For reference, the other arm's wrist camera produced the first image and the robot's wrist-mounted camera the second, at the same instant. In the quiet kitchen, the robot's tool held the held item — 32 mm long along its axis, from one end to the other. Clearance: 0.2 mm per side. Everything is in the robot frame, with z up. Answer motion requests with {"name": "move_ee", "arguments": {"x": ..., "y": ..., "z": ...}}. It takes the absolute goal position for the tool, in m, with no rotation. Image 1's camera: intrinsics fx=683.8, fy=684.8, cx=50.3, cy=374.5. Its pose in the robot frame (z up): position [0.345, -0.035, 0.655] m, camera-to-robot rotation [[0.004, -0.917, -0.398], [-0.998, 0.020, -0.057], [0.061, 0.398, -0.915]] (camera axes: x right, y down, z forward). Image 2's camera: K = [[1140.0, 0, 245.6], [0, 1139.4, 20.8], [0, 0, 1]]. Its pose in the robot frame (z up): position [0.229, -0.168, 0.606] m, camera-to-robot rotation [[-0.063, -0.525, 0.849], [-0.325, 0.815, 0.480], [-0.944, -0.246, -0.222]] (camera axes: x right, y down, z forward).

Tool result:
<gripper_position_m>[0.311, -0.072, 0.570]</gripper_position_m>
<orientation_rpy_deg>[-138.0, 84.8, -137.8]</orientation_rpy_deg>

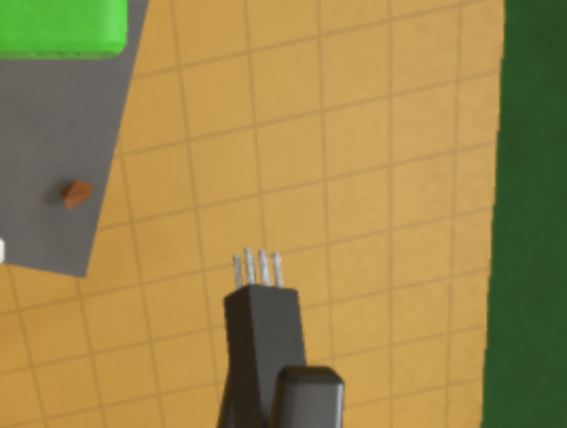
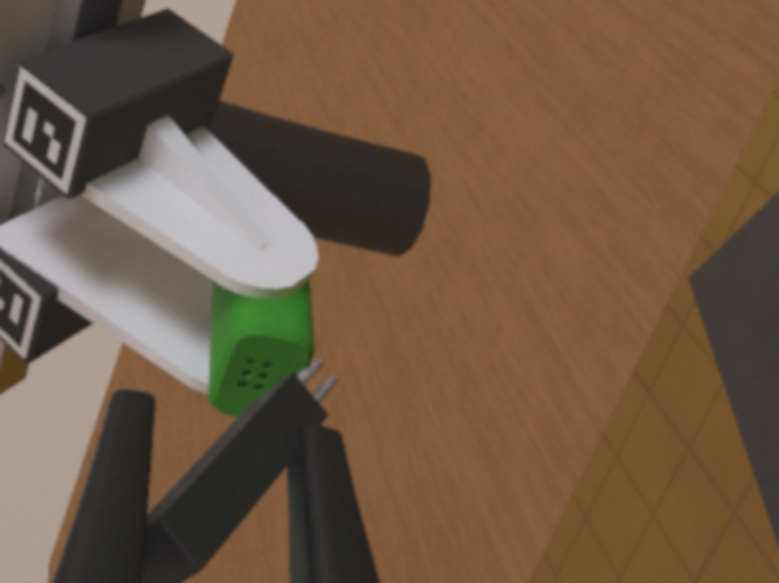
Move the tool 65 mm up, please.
{"name": "move_ee", "arguments": {"x": 0.311, "y": -0.072, "z": 0.635}}
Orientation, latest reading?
[-138.0, 84.8, -137.8]
